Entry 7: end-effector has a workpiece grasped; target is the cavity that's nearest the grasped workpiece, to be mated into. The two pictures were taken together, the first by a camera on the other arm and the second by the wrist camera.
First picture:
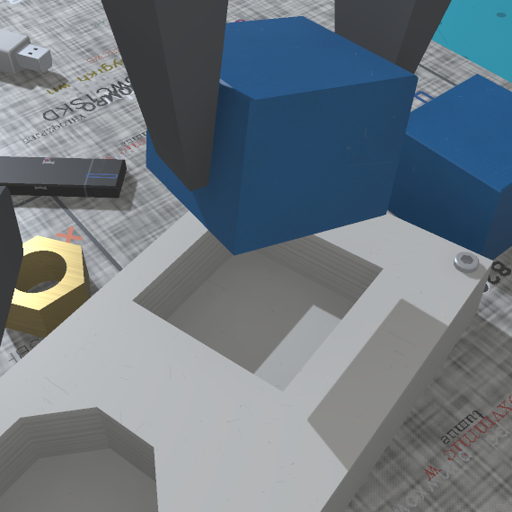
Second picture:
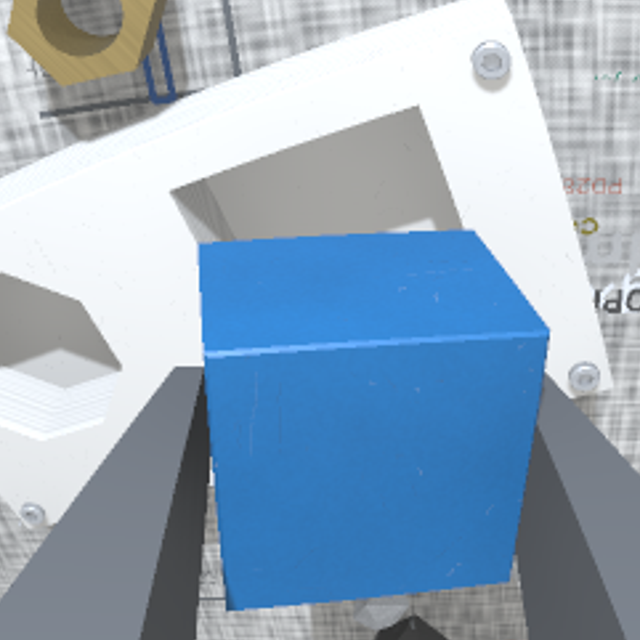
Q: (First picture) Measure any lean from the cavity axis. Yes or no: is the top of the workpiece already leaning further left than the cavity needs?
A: no
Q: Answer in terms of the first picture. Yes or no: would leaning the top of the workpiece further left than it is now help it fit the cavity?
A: yes
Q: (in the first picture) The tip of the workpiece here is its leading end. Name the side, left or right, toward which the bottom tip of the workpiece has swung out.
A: left
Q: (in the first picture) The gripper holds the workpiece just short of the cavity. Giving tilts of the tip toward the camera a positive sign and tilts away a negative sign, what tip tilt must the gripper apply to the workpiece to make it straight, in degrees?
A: -13°
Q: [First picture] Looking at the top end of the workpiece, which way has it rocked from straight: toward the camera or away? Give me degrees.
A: Away from the camera, 13°
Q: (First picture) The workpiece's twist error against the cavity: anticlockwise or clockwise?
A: The twist error is clockwise.
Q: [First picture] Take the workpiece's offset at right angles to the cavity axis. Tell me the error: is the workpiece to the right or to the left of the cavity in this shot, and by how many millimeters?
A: To the right, 1.1 millimeters
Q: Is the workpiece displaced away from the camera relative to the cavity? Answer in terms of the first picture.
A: Yes
